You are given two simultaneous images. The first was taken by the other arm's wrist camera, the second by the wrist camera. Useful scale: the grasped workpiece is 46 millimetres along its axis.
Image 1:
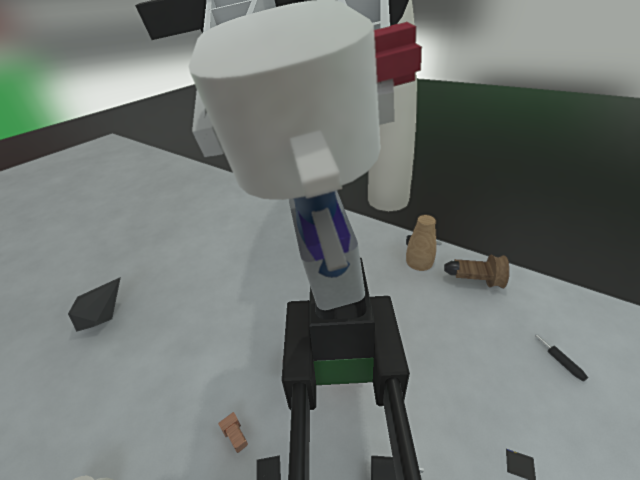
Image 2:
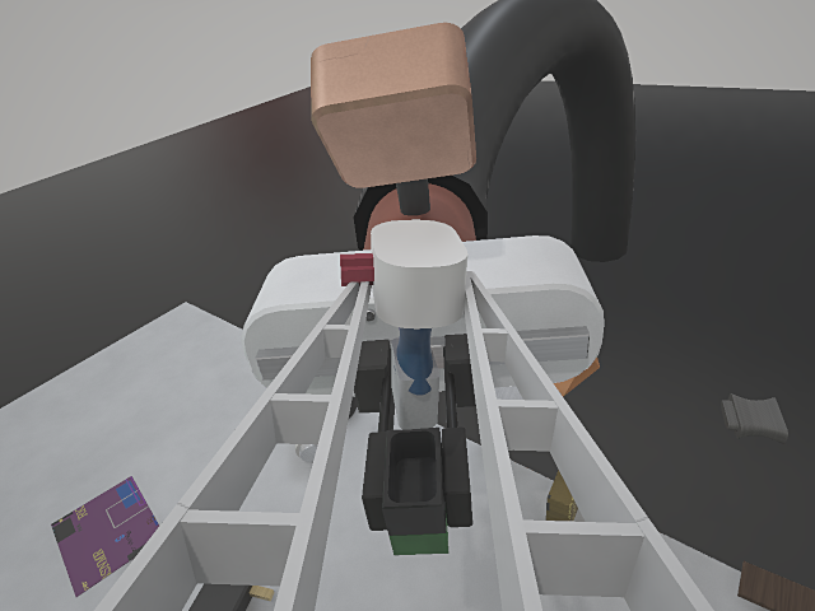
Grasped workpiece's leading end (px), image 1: [332, 271]
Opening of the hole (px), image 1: [338, 286]
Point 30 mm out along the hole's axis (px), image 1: [334, 179]
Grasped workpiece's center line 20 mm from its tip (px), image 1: [314, 198]
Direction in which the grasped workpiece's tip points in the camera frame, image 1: [0.18, 0.70, 0.69]
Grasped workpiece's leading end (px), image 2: [413, 405]
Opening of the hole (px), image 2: [412, 464]
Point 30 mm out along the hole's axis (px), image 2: [398, 386]
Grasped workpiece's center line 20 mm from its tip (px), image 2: [414, 340]
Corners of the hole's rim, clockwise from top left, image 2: [390, 432], [434, 430], [437, 500], [387, 503]
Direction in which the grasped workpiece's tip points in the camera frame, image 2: [-0.01, 0.88, 0.47]
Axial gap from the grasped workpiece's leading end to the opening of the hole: 12.9 mm
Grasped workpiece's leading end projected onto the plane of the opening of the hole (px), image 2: [418, 436]
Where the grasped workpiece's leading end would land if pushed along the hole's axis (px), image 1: [334, 313]

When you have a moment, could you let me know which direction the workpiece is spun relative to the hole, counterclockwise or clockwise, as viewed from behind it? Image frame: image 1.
Counterclockwise

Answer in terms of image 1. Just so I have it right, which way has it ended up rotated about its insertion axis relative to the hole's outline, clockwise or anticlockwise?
Anticlockwise

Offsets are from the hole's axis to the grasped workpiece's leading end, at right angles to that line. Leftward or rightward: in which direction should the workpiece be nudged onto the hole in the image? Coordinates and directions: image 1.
Rightward

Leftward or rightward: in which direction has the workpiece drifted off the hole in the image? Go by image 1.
Leftward

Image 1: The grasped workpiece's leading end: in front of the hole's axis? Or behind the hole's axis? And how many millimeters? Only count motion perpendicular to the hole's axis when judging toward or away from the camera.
In front, 9.0 mm

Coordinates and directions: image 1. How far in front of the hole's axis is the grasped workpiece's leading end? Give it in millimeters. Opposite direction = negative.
9.0

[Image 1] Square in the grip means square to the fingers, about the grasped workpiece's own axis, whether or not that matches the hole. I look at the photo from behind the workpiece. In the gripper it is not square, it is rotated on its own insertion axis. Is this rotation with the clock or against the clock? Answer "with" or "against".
against

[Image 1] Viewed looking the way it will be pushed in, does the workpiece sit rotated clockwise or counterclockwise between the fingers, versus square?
counterclockwise

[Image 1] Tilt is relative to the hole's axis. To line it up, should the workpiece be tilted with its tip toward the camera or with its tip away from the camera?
Tilt it 11.0° with its tip toward the camera.

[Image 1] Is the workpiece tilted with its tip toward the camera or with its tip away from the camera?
It's tilted 11.0° with its tip away from the camera.
